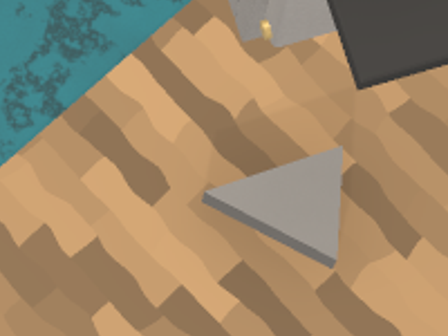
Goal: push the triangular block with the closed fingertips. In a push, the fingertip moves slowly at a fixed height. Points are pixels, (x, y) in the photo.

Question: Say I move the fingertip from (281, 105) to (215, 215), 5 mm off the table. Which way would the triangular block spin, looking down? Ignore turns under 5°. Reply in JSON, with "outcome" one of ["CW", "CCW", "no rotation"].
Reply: {"outcome": "CCW"}
